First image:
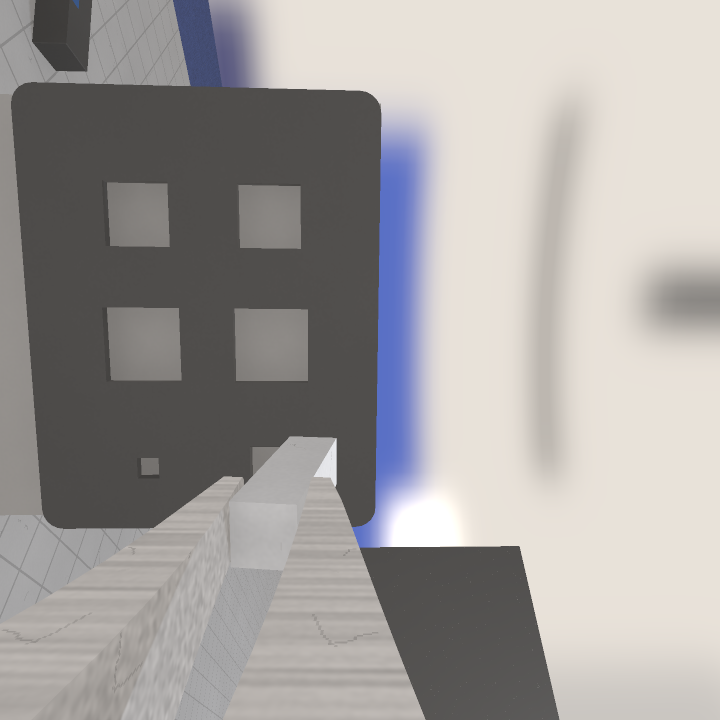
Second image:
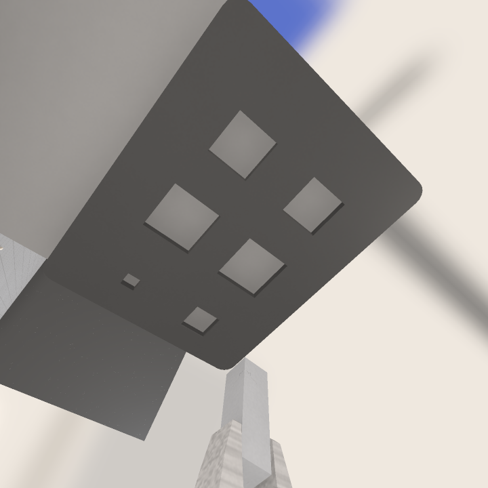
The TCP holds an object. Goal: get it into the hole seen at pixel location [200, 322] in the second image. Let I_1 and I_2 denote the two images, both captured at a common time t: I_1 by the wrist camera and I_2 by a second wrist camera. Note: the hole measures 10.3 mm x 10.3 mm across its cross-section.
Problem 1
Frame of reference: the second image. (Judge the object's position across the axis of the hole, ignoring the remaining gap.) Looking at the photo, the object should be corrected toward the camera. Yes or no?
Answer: No
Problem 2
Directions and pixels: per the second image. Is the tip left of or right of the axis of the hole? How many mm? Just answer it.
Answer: Right, 15.7 mm
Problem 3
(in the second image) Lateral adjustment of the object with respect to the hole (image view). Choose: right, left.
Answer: Left
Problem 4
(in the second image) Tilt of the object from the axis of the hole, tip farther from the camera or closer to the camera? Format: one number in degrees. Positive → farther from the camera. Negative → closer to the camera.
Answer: 6
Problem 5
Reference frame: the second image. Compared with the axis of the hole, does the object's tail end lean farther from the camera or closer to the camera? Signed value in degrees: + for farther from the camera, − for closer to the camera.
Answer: -6
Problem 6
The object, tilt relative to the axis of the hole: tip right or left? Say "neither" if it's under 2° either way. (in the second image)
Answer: Right
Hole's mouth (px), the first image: (272, 467)
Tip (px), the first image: (313, 460)
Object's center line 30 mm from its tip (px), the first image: (267, 529)
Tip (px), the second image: (246, 373)
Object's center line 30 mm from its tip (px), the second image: (243, 466)
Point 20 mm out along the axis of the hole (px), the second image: (197, 363)
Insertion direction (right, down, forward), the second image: [-0.07, -0.48, 0.88]
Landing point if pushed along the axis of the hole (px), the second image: (241, 318)
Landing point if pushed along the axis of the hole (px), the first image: (319, 425)
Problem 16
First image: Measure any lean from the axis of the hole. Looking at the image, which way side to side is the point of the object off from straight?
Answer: Right
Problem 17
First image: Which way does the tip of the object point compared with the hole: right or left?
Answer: Right
